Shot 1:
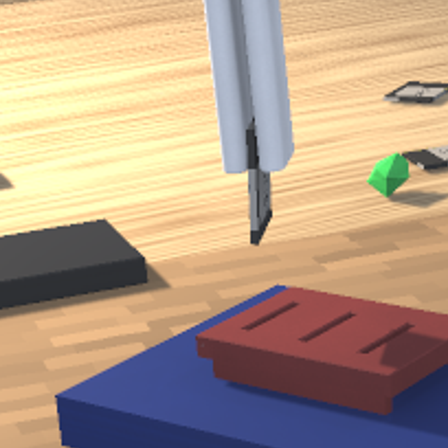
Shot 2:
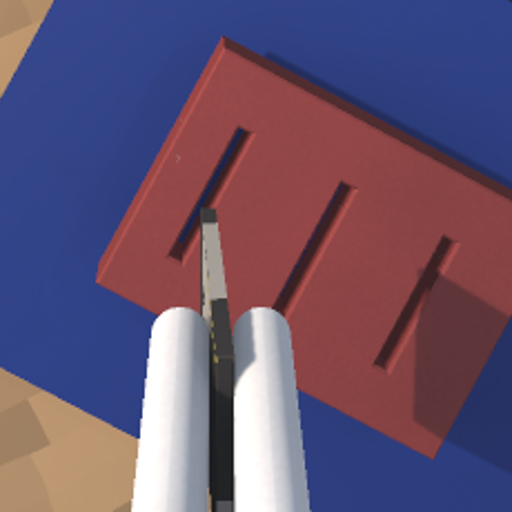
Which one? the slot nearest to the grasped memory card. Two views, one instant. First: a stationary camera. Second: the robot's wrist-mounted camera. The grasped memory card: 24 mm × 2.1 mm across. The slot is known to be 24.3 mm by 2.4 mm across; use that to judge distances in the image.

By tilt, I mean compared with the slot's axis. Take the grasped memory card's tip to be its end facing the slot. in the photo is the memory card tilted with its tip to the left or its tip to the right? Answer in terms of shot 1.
left

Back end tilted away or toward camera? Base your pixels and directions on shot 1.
toward

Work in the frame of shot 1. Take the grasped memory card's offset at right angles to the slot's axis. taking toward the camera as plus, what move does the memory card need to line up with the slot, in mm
-1.0 mm

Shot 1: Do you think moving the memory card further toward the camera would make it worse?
Yes

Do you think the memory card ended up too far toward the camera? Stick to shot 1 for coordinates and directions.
Yes

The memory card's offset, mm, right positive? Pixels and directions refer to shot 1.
-1.0 mm

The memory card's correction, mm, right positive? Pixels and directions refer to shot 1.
1.0 mm

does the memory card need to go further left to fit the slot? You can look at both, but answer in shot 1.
no

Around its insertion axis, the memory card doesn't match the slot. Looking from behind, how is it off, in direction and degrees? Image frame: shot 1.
Counter-clockwise by 29°

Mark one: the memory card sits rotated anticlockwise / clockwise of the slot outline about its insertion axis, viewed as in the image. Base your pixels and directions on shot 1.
anticlockwise
